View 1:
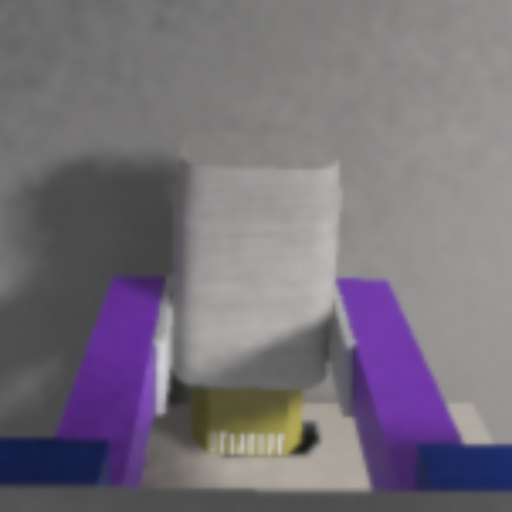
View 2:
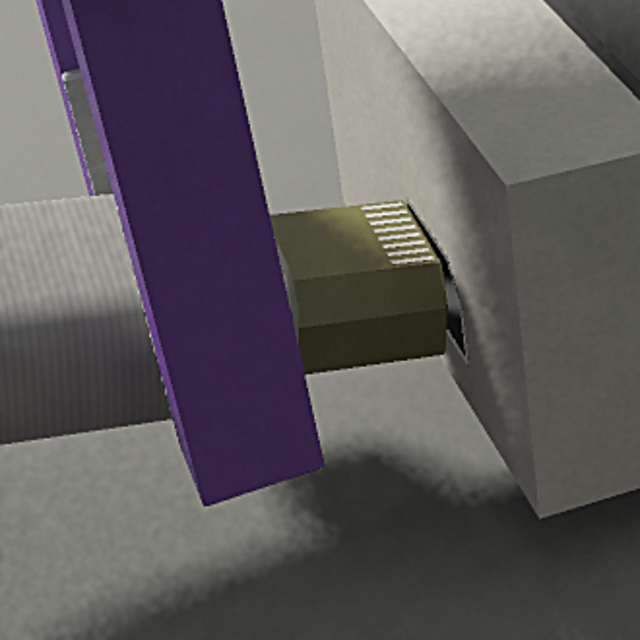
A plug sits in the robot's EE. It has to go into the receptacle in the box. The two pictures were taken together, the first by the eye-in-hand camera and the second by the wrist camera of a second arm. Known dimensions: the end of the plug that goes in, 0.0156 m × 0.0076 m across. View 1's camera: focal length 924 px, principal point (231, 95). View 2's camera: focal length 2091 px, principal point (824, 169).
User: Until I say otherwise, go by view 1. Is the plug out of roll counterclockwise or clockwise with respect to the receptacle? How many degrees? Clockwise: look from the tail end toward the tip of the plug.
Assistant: clockwise, 2 degrees

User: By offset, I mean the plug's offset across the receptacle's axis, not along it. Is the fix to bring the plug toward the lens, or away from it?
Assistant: Away from the lens, 2.5 mm.

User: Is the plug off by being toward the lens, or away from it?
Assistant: Toward the lens, 2.5 mm.

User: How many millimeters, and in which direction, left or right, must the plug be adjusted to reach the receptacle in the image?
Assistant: 2.6 mm, right

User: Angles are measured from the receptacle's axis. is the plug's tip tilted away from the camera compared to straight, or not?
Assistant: yes

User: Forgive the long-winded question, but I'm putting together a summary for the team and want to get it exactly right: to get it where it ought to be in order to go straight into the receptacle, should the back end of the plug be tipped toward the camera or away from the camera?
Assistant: Away
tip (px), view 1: (245, 437)
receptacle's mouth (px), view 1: (263, 438)
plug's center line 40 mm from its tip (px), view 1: (257, 185)
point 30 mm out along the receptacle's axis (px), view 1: (269, 245)
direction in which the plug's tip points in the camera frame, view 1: [-0.03, 0.94, 0.34]
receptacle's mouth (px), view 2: (432, 272)
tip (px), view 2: (421, 268)
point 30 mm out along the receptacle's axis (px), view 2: (78, 361)
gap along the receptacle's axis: 1.6 mm
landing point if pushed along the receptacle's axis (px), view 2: (439, 264)
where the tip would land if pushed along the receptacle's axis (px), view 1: (245, 448)

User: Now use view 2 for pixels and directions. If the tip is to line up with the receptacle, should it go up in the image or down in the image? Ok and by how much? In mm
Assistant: down, 0.5 mm
